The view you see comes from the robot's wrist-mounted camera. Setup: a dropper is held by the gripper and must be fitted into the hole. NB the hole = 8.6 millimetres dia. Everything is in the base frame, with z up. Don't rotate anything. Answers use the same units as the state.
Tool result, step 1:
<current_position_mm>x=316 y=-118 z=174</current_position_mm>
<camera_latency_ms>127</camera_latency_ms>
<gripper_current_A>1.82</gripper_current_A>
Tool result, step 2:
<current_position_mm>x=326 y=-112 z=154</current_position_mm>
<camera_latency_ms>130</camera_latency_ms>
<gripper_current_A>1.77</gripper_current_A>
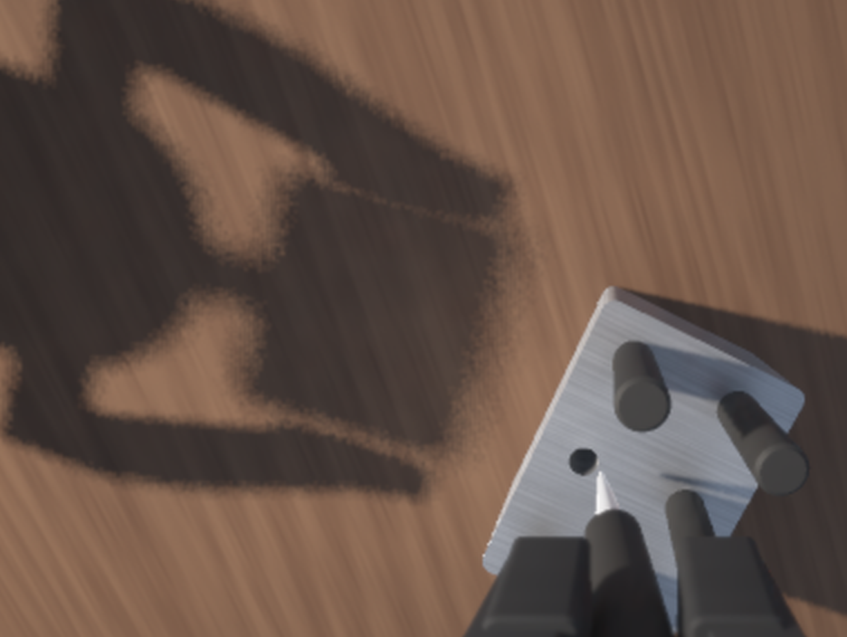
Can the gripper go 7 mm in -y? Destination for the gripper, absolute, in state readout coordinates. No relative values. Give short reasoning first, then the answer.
Now at x=326 y=-112 z=154
Move by x=0 y=-7 z=0
x: 326 + 0 = 326
y: -112 - 7 = -119
z: 154 + 0 = 154
Answer: x=326 y=-119 z=154

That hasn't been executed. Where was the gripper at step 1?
x=316 y=-118 z=174

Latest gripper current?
1.77 A
